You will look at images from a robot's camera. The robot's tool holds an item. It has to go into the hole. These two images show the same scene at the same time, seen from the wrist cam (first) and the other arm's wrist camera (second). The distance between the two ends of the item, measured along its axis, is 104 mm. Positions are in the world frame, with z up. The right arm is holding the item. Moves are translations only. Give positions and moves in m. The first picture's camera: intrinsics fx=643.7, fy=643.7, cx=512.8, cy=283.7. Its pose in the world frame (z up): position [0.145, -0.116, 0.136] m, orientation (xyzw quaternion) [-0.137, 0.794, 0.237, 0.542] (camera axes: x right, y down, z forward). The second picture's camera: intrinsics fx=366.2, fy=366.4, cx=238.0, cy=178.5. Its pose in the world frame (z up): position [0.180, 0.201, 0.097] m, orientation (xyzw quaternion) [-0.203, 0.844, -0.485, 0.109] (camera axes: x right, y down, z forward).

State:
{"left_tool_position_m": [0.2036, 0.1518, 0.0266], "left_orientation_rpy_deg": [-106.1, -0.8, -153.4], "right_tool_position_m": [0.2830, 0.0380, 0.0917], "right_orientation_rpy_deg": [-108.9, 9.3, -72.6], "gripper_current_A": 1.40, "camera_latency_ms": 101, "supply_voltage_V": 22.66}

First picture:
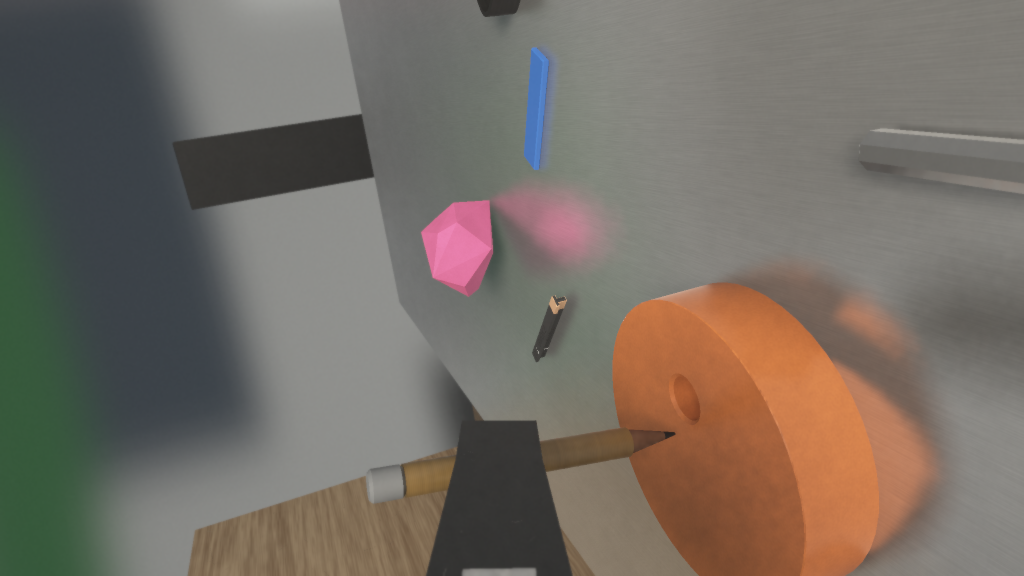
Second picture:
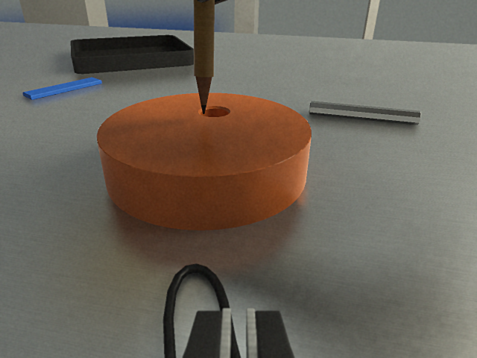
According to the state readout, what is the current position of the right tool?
[0.2830, 0.0380, 0.0917]
